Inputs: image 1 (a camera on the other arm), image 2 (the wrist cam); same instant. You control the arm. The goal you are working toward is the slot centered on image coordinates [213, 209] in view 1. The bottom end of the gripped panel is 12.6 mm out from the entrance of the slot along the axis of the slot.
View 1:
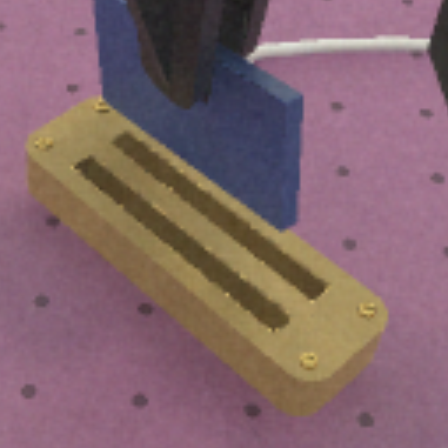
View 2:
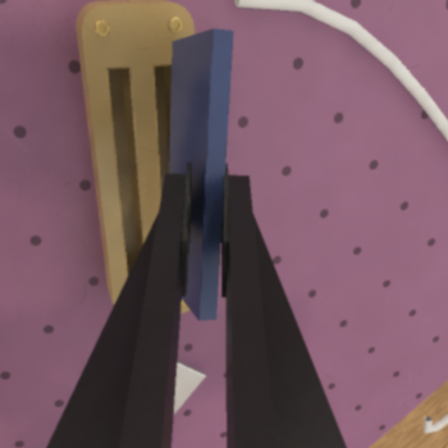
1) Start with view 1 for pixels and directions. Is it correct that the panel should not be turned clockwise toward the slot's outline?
Yes

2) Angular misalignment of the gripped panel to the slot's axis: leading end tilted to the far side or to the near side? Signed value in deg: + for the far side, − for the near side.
-7

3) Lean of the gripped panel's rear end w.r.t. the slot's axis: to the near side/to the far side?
Far side

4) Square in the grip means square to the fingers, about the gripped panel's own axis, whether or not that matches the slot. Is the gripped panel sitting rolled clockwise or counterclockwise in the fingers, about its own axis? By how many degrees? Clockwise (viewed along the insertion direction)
1° clockwise

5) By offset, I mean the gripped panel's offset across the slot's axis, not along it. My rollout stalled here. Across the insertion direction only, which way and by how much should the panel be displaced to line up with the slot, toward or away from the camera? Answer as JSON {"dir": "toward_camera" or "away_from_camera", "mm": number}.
{"dir": "toward_camera", "mm": 4}

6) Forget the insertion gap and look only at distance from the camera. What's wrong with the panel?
Too far from the camera.
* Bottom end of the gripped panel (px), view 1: [192, 157]
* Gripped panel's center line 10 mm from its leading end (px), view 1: [190, 124]
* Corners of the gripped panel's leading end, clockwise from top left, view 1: [103, 101], [117, 94], [297, 223], [281, 233]
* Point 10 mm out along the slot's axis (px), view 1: [217, 182]
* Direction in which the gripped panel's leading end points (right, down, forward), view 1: [0.09, 0.75, 0.66]
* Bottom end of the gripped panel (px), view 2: [176, 169]
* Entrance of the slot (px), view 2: [170, 182]
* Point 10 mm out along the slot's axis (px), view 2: [178, 192]
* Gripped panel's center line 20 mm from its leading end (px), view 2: [196, 179]
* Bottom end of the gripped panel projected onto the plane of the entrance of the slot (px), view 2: [166, 156]
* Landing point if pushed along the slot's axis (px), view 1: [187, 192]
